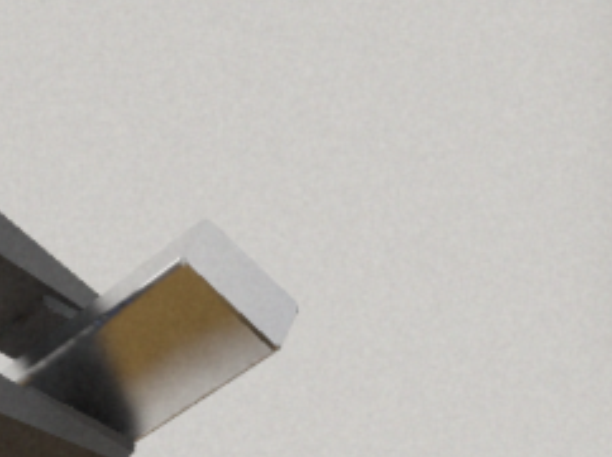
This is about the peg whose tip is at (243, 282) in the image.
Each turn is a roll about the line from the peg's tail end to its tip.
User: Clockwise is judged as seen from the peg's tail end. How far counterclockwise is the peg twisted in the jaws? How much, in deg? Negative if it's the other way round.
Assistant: 16
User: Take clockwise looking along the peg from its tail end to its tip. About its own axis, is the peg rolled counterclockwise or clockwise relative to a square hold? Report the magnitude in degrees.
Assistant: Counterclockwise, 16°
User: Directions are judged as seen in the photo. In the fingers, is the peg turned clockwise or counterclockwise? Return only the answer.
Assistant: Clockwise
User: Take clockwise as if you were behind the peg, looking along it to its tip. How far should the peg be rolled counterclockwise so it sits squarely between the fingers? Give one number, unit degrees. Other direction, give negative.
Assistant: -16
